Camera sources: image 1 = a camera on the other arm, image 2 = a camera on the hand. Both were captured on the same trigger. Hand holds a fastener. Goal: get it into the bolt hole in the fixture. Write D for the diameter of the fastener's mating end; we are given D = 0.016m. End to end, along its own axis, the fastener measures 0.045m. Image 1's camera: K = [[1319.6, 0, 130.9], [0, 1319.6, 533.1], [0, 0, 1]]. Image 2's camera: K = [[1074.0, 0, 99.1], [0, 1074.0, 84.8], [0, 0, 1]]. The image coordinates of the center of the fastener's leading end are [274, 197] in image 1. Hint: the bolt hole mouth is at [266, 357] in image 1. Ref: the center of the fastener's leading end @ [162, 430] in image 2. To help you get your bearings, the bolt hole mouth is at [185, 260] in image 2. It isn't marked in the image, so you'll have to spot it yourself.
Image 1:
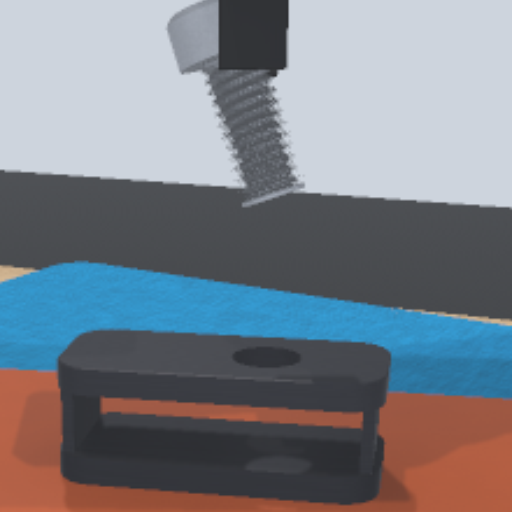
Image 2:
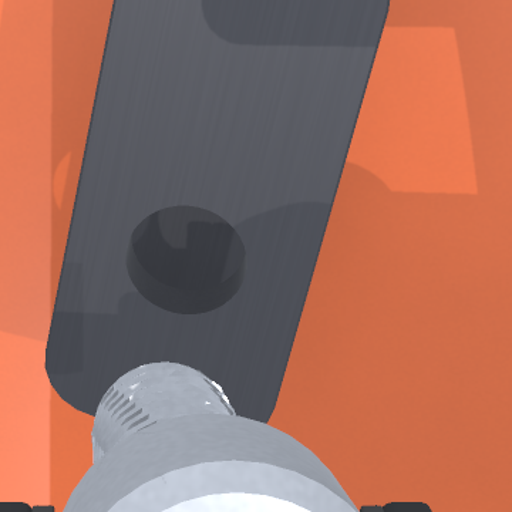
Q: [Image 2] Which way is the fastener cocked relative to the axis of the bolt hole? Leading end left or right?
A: left
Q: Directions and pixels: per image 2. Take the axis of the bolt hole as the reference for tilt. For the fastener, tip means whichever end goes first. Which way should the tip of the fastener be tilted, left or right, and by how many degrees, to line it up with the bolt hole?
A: Right, 8.6 degrees
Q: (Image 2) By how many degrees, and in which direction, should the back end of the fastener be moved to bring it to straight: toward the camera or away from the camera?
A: 19.4°, away from the camera
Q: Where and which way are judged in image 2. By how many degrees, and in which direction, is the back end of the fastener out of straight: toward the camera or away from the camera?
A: 19.4°, toward the camera
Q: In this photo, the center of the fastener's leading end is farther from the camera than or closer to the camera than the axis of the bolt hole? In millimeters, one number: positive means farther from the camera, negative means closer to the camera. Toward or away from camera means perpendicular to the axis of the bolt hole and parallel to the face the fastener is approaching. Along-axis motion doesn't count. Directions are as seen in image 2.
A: 0
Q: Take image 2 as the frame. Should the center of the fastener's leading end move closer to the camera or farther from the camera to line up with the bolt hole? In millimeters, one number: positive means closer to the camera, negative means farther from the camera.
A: 0
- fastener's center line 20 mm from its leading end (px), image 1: [248, 112]
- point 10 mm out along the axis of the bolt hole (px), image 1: [268, 317]
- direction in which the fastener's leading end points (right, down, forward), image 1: [0.31, 0.93, 0.21]
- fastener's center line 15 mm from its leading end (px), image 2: [179, 482]
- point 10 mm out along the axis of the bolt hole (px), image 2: [180, 295]
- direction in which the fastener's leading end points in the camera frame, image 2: [-0.05, -0.01, 1.00]
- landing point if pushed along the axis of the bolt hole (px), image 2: [186, 263]
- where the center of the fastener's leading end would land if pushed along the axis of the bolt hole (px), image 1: [268, 356]
